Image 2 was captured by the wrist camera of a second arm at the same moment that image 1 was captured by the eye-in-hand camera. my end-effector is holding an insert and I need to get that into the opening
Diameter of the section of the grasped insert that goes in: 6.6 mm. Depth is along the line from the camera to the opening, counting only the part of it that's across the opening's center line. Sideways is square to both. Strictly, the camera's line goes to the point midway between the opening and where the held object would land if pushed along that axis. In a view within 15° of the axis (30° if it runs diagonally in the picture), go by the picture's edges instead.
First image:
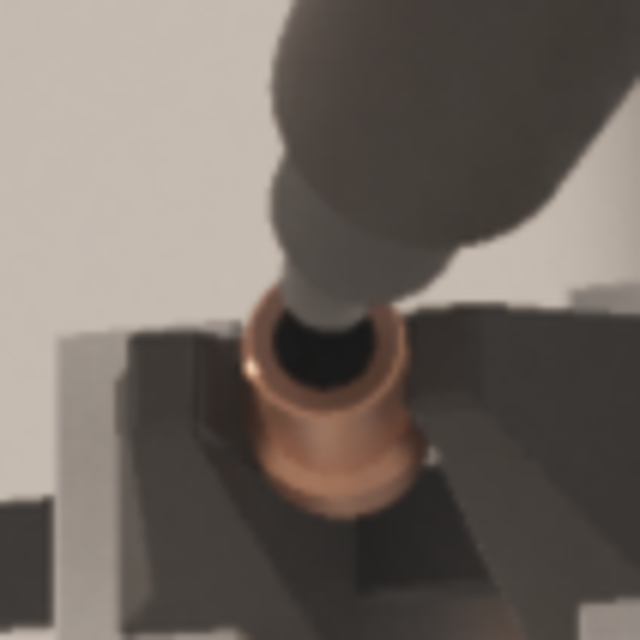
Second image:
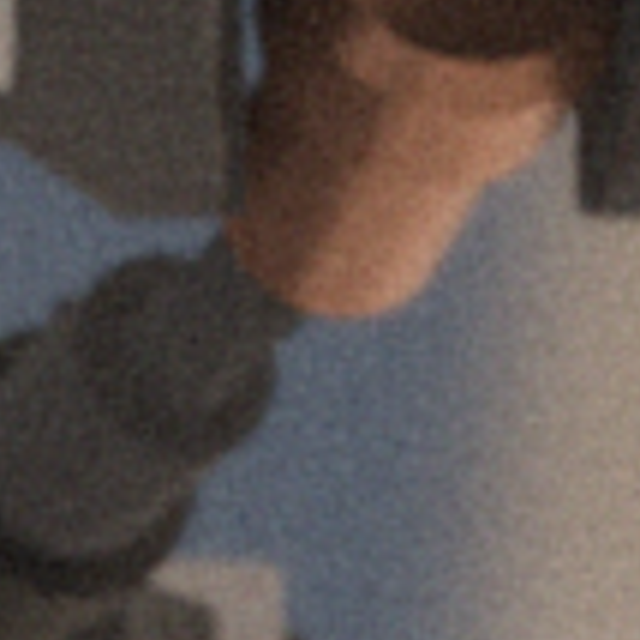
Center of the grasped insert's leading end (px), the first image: (326, 284)
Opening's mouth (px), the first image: (324, 340)
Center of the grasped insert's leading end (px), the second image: (285, 254)
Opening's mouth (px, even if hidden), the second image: (332, 208)
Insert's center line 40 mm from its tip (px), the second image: (23, 502)
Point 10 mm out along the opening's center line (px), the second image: (290, 295)
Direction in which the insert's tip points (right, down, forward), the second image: [0.42, -0.21, -0.88]
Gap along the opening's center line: 8 mm
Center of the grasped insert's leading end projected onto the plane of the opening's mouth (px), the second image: (318, 181)
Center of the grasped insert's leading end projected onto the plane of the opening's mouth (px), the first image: (333, 322)
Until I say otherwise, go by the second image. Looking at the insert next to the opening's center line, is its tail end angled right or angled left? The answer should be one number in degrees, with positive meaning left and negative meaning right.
12
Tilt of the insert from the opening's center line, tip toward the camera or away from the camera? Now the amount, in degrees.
Away, 6°
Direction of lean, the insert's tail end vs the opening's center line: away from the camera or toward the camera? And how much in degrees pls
Toward, 6°
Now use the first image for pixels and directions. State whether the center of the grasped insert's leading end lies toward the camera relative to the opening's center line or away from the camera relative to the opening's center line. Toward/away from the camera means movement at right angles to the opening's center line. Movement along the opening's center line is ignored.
Away
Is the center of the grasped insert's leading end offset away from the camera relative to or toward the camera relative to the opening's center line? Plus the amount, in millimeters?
Away, 1 mm
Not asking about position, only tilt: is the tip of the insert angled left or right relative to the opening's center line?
Left
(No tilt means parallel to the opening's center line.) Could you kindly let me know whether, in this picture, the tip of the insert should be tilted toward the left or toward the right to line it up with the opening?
The tip should be tilted toward the right.
